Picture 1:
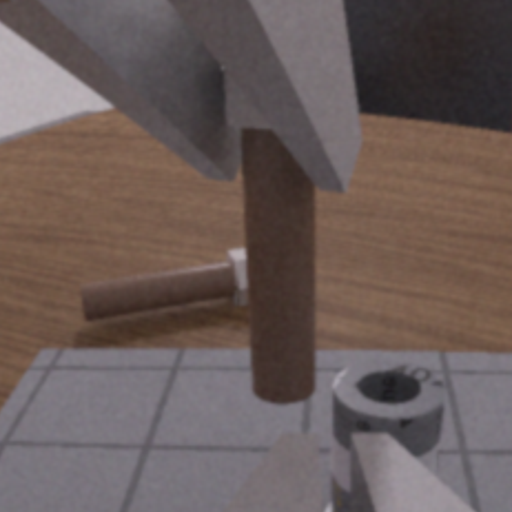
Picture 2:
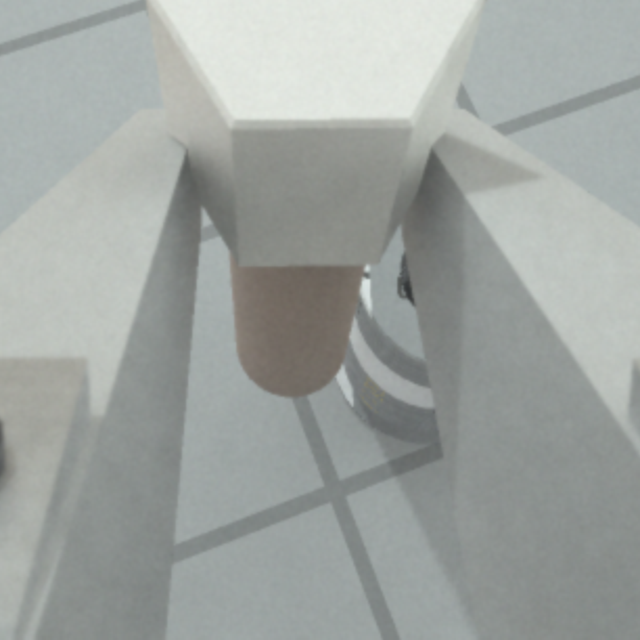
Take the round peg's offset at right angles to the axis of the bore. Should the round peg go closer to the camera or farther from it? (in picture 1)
Farther
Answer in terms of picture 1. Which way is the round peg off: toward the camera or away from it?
Toward the camera, 1.2 mm.
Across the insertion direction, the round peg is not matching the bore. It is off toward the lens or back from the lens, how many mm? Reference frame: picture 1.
Toward the lens, 1.2 mm.
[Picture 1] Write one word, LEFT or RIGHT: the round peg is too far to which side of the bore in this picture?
LEFT
